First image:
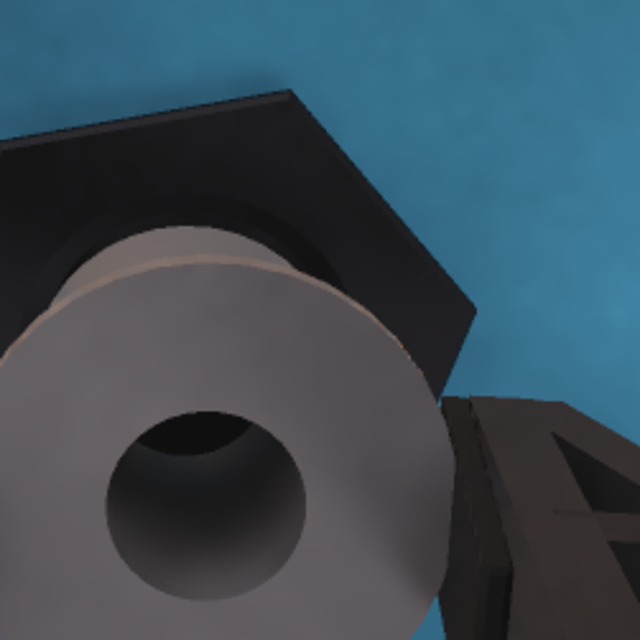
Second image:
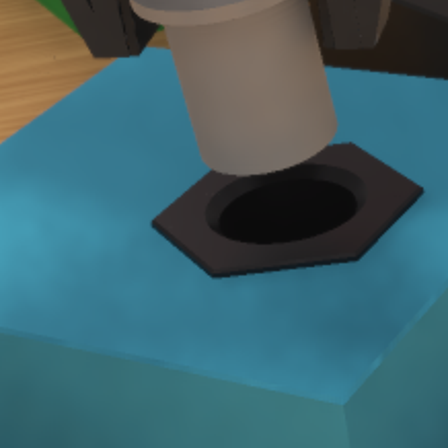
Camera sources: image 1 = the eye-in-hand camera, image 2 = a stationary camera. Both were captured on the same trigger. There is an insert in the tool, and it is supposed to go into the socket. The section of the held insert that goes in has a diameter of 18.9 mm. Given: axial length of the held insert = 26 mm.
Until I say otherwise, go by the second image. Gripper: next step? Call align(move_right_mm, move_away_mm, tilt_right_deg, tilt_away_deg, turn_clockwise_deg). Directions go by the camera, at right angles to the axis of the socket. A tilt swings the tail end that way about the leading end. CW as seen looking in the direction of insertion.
align(0.8, 2.4, 5, 2, 0)
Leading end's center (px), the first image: (185, 377)
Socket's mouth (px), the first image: (187, 359)
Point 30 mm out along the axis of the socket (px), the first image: (173, 528)
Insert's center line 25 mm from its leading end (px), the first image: (205, 501)
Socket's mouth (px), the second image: (286, 202)
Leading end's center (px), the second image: (268, 137)
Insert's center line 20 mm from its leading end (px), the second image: (234, 5)
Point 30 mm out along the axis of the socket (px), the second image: (252, 2)
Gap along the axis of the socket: 11.3 mm
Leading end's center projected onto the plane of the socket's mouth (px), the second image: (281, 211)
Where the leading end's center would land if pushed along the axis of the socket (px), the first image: (190, 323)
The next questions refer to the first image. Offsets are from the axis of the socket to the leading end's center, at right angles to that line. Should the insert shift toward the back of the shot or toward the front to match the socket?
Toward the back
